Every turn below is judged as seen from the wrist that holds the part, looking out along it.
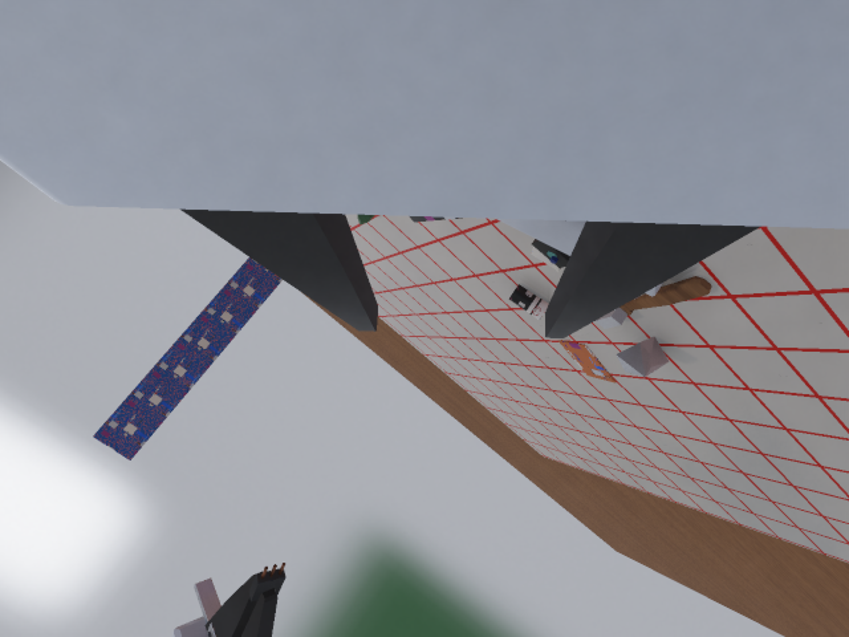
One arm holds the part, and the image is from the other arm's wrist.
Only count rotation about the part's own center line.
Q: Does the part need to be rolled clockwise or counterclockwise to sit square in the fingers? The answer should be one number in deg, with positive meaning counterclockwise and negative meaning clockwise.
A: -9
